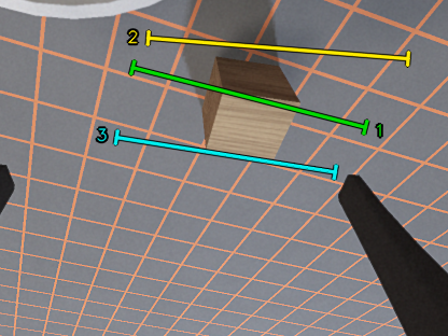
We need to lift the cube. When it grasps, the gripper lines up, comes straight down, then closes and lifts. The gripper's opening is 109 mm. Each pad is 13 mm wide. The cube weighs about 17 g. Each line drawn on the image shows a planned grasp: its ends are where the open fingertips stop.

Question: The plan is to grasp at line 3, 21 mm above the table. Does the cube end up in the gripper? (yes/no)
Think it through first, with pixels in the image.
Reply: Open fingertips: [116, 137] and [335, 172]
Way in: clear.
Between the pads: nothing. They close 3 mm to the side of it.
Answer: no
